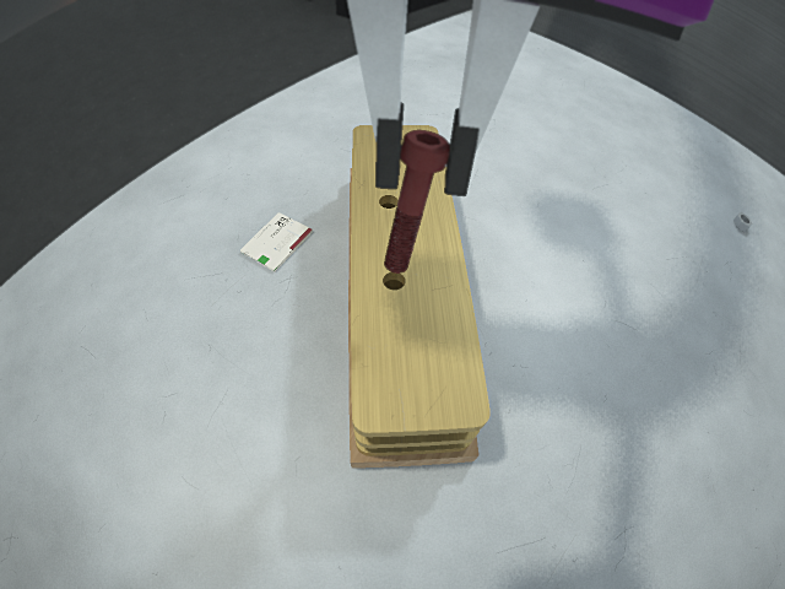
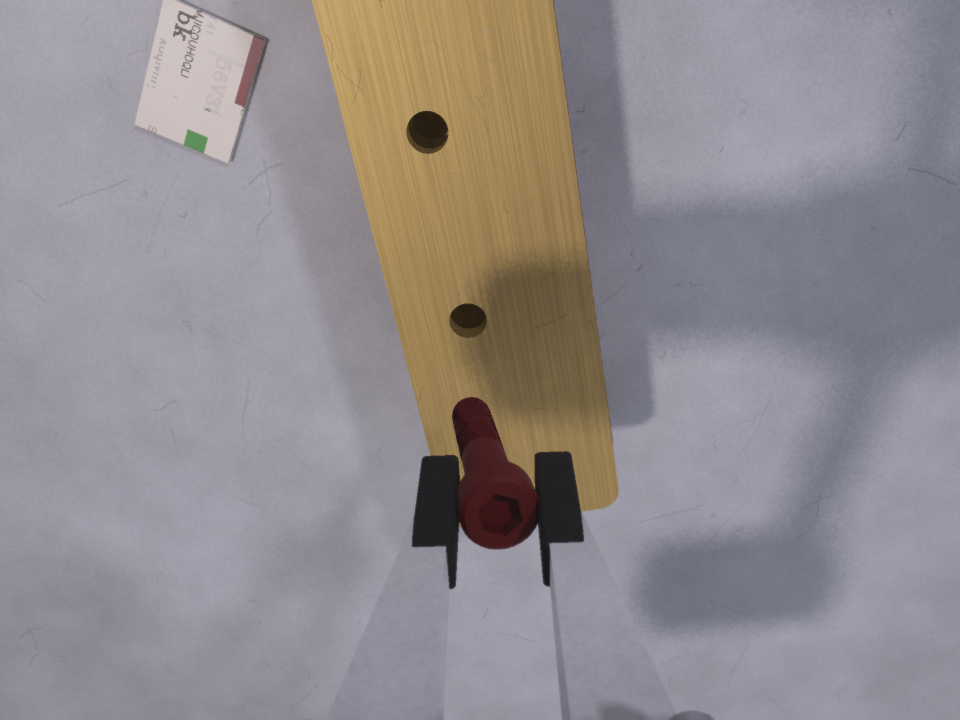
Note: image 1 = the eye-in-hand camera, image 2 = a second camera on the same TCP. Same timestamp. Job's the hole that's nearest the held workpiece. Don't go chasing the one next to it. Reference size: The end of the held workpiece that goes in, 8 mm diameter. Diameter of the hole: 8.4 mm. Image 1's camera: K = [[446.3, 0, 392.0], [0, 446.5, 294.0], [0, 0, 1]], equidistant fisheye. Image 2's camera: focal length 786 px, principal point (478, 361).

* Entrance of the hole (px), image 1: (394, 280)
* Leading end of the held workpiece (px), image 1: (395, 265)
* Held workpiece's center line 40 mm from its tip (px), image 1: (424, 153)
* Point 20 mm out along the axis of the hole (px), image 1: (396, 245)
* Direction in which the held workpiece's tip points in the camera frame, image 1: [-0.18, 0.68, 0.71]
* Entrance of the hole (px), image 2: (468, 320)
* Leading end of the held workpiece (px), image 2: (470, 414)
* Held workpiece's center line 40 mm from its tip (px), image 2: (496, 502)
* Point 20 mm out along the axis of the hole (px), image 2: (465, 361)
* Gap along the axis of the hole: 23 mm
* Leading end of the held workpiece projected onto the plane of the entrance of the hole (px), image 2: (472, 363)
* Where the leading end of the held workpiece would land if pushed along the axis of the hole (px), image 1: (393, 305)

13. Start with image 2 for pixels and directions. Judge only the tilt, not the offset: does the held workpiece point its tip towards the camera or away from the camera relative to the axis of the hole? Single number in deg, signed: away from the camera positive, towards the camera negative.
+11

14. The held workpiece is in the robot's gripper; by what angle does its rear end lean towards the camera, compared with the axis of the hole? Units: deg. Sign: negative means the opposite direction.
+11

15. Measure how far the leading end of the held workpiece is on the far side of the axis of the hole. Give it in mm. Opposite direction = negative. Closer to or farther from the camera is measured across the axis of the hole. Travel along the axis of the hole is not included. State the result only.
+11

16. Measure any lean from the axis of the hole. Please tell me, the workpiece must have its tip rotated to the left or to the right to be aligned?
To the right.

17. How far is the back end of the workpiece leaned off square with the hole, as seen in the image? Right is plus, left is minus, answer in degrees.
6°
